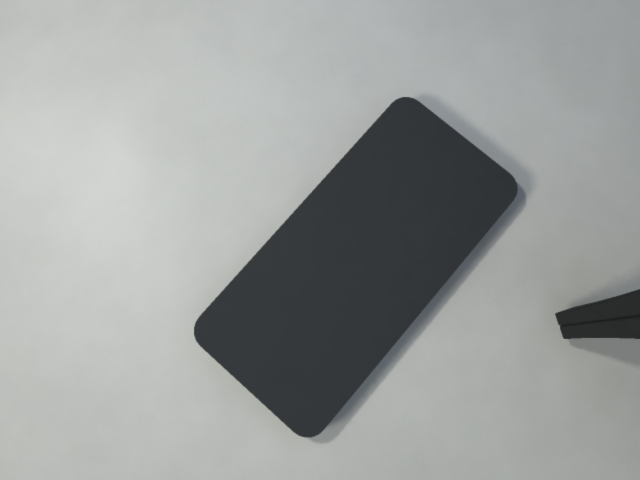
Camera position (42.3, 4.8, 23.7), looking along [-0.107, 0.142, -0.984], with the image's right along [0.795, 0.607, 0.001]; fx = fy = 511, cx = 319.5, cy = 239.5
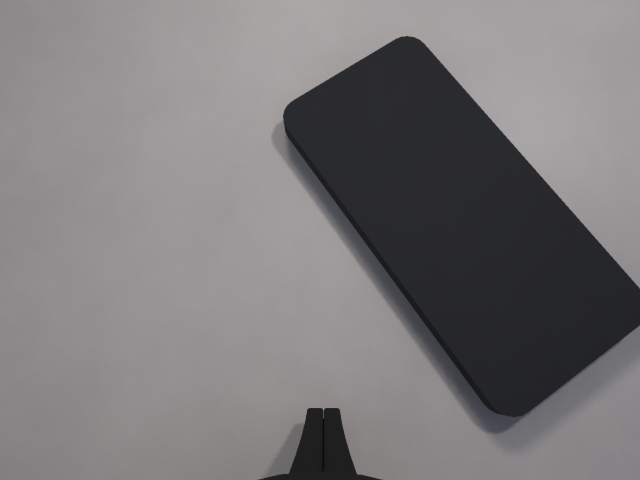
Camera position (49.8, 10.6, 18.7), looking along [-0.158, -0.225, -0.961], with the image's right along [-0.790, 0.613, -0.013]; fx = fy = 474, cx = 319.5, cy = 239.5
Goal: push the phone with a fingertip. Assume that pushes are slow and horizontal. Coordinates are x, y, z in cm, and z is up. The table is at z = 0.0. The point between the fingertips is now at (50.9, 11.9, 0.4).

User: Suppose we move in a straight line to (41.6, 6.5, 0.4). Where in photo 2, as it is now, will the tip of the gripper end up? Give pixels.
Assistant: (421, 171)

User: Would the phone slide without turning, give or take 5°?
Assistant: No.
